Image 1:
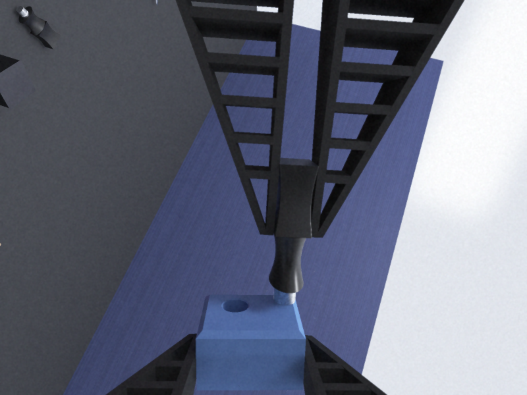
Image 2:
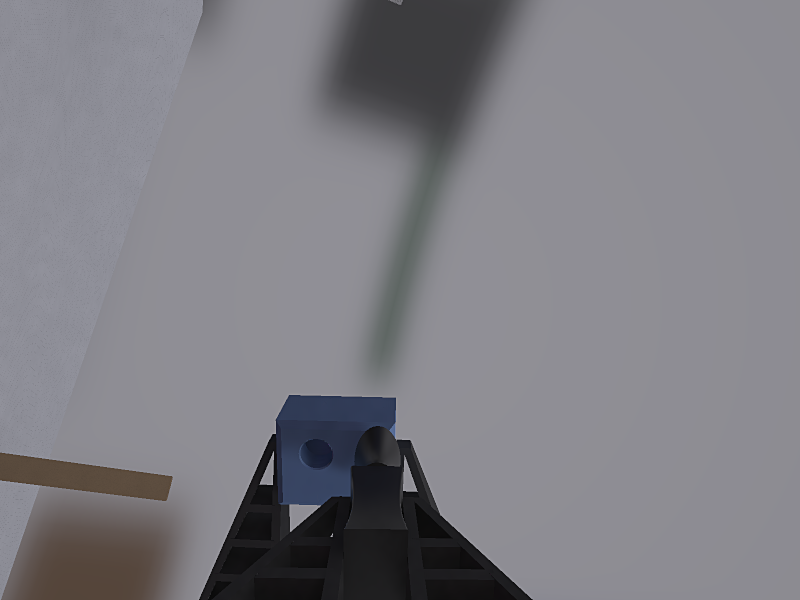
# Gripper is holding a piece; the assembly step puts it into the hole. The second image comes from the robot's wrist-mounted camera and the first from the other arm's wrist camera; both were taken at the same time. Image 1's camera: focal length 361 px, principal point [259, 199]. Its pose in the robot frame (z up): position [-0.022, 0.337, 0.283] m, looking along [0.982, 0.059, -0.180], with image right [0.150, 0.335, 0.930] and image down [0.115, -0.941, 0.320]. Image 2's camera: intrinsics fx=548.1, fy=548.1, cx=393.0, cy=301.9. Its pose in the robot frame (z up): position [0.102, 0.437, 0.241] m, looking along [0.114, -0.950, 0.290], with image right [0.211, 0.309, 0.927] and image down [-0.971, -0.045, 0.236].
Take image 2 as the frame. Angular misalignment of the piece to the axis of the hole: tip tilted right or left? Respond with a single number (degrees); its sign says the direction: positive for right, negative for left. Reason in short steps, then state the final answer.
Tip at [377, 447]
30 mm back along its center line: [375, 531]
If it were straight, that would be at [369, 531]
The difference has a component of 6.6 px right
At about 5.91 px/mm, that's 6.6 / 5.91 = 1.1 mm
Its back end leans asin(1.1 / 30) = 2° that way, so its tip points left
=> -2
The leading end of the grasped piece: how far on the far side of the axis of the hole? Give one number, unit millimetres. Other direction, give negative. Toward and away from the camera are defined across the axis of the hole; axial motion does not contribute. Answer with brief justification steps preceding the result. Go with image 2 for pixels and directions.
Image 2: tip at [377, 447], hole at [316, 454]
Image 1: tip at [284, 300], hole at [235, 305]
Let g be the gap along the axis, d the offset away from image 2's camera, and s the offset to the right in image 2
s ≈ 13.1 mm
In image 2 it looks -5.2 mm out along the axis: 0.49 g + 0.87 d - 0.09 s = -5.2
In image 1 it looks 1.3 mm out along the axis: 0.87 g - 0.48 d - 0.11 s = 1.3
Solving: g = 0.5 mm, d = -4.9 mm
=> -4.9
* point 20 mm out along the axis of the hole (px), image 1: [236, 236]
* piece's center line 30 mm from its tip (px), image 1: [292, 198]
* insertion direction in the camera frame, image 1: [-0.02, 0.97, 0.22]
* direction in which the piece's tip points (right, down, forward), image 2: [-0.02, -0.22, 0.98]
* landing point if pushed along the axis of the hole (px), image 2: [377, 446]
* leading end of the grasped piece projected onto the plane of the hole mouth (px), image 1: [284, 301]
